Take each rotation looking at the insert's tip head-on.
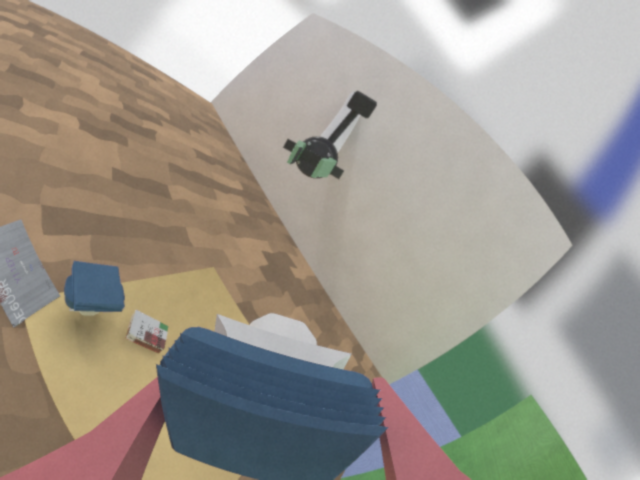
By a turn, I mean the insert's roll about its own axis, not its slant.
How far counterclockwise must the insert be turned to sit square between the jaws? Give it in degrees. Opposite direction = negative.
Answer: -18.0
